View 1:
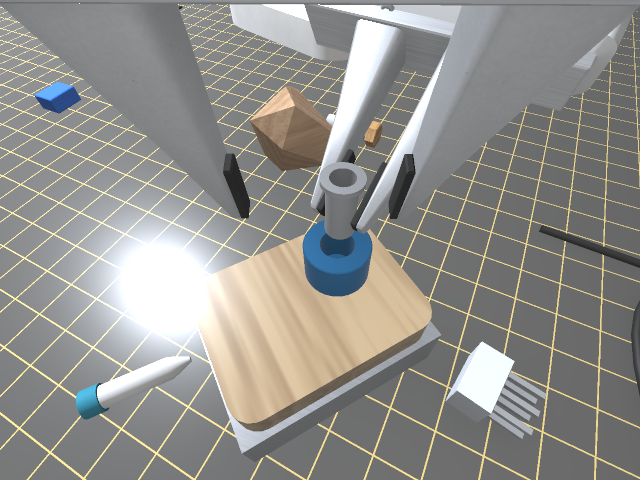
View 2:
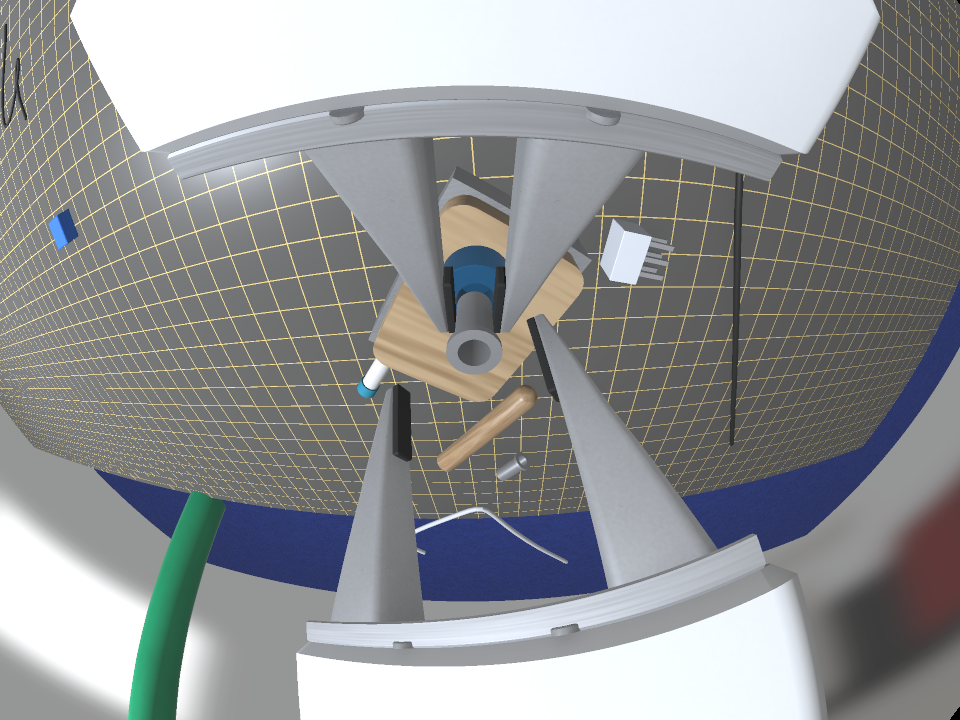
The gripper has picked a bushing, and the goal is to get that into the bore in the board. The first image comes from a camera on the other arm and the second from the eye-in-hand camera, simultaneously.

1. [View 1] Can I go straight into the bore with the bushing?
Not yet. Shift the bushing 2 mm to the near side. Then guide it straight in.
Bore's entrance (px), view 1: (337, 243)
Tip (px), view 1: (339, 227)
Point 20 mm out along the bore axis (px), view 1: (338, 207)
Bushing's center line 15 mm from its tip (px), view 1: (341, 198)
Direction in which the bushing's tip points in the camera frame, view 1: [0.00, 0.62, 0.79]
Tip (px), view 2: (474, 306)
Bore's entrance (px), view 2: (475, 300)
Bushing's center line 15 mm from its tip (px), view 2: (474, 333)
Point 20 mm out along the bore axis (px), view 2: (475, 335)
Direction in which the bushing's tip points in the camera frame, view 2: [0.00, -0.61, 0.79]
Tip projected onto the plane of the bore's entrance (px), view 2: (474, 295)
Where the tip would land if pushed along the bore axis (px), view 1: (339, 239)
